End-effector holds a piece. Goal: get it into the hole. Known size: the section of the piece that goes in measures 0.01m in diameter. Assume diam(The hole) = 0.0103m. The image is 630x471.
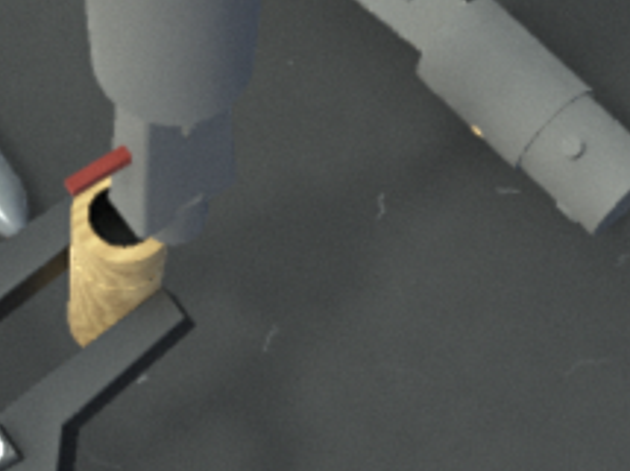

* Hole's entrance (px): [122, 215]
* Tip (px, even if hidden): [172, 215]
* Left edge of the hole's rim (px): [87, 209]
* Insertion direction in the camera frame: [-0.11, 0.27, 0.96]
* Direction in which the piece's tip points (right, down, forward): [-0.03, 0.28, 0.96]
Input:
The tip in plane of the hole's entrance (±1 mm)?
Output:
Yes
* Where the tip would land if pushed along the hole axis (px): [172, 216]
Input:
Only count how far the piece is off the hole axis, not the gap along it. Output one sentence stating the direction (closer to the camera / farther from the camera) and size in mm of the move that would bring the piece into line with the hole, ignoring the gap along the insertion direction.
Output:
Move it 1 mm closer to the camera.
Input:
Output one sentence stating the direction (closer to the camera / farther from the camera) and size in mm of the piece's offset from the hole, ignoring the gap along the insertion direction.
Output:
The piece is 1 mm farther from the camera.
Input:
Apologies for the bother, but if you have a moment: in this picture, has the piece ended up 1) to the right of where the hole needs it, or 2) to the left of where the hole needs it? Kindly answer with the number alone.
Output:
1
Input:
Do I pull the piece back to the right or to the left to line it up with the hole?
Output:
left
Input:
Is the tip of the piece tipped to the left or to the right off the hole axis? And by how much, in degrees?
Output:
5° right
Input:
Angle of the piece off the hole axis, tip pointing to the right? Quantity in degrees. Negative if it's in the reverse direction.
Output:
+5
